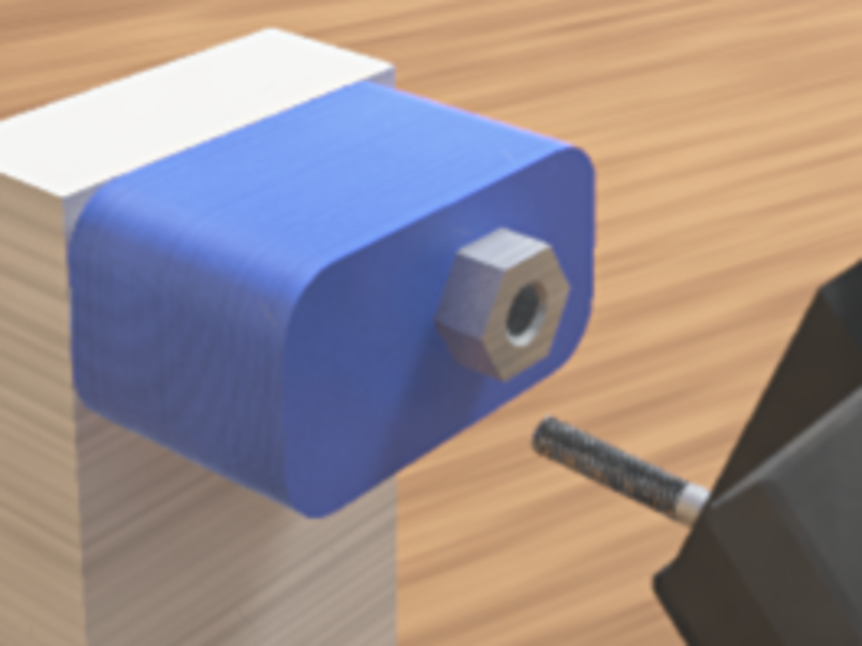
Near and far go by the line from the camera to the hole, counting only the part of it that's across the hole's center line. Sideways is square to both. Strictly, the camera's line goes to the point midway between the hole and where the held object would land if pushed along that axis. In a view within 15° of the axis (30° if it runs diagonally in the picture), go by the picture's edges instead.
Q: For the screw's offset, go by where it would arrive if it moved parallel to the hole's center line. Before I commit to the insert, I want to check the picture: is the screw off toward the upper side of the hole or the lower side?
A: It's off toward the lower side in the picture.
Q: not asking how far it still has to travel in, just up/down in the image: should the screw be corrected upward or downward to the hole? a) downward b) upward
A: b
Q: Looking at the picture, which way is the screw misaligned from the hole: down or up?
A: Down
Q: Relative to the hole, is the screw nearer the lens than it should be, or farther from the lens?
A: Farther
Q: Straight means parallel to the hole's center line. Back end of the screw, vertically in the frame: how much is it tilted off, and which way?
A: 3°, down
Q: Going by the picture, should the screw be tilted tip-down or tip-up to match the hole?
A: tip-down
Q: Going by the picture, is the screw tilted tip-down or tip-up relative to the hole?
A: tip-up
